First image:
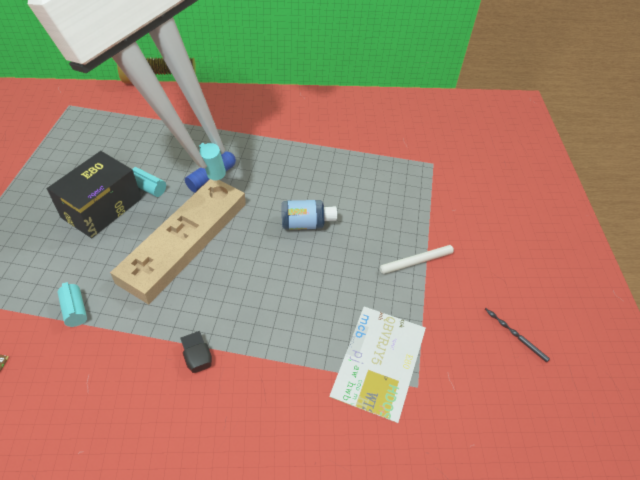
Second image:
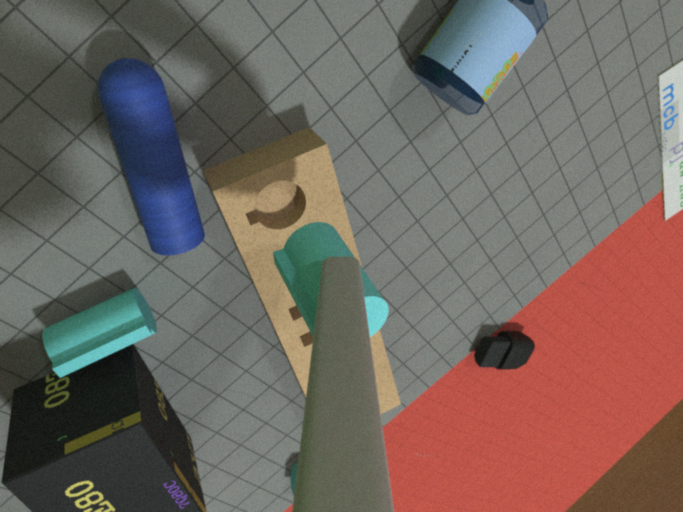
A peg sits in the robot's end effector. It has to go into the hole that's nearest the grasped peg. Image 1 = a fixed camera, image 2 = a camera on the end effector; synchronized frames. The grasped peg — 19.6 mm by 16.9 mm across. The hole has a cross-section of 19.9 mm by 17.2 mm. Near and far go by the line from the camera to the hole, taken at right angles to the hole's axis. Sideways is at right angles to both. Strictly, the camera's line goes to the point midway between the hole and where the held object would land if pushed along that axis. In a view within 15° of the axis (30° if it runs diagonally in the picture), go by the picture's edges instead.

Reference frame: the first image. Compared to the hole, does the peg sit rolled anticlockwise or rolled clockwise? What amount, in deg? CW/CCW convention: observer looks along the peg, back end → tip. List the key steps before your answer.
Across its tip, its midline runs from (209, 178) to (223, 167)
Matched to the hole, that would run from (210, 179) to (221, 166)
So it's rolled about 11° clockwise
=> Clockwise, 11°
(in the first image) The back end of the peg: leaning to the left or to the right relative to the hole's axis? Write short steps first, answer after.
Tip at (216, 172)
30 mm back along its center line: (209, 151)
If it were straight, that would be at (213, 147)
The difference has a component of 3.9 px to the left
At about 1.18 px/mm, that's 3.9 / 1.18 = 3.3 mm
Its back end leans asin(3.3 / 30) = 6° that way, so its tip points to the right
=> Left
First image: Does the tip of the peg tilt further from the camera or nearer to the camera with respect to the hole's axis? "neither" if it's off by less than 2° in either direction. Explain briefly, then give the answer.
Tip at (216, 172)
30 mm back along its center line: (209, 151)
If it were straight, that would be at (213, 147)
The difference has a component of 2.8 px nearer to the camera
At about 0.79 px/mm, that's 2.8 / 0.79 = 3.5 mm
Its back end leans asin(3.5 / 30) = 7° that way, so its tip points further from the camera
=> Further
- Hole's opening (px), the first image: (218, 192)
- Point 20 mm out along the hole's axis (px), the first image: (216, 177)
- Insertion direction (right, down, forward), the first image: [-0.05, 0.62, 0.78]
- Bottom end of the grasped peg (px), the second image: (311, 246)
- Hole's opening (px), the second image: (280, 205)
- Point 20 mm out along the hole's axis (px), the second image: (300, 235)
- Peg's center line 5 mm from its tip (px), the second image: (318, 257)
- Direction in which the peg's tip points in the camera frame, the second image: [-0.41, -0.62, 0.67]
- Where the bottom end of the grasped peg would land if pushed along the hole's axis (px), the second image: (283, 205)
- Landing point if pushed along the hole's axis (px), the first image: (219, 193)
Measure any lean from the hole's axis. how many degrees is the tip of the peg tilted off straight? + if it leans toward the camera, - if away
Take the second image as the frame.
+9°
